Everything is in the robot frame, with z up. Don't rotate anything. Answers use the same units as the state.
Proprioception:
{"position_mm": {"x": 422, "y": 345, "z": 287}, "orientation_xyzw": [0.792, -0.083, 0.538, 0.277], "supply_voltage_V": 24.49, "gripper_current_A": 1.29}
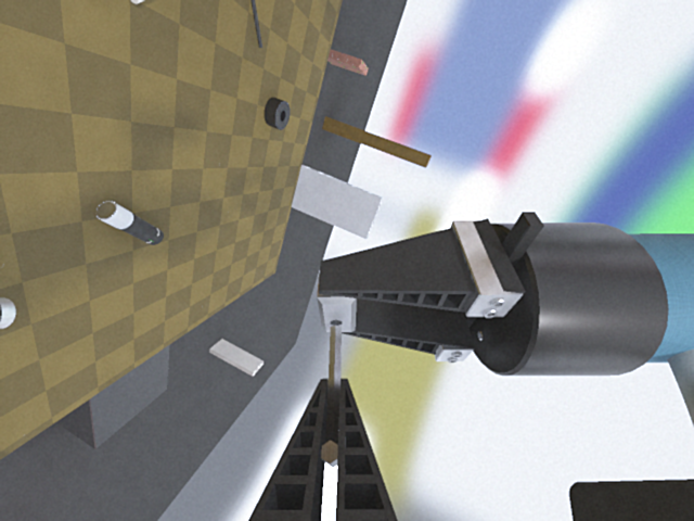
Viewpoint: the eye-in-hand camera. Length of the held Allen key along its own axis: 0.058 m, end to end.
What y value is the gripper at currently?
345 mm
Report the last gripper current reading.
1.29 A
